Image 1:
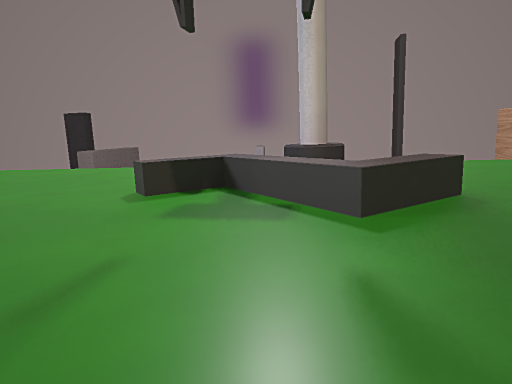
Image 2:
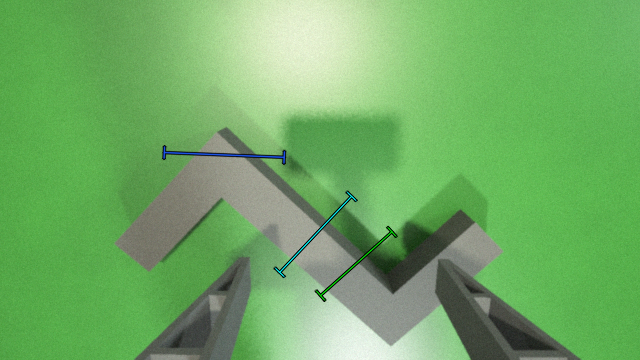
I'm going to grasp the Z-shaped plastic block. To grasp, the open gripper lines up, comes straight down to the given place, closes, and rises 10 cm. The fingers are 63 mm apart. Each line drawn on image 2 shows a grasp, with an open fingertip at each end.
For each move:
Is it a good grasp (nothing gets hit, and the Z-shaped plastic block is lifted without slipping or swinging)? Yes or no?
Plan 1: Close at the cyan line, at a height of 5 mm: Yes
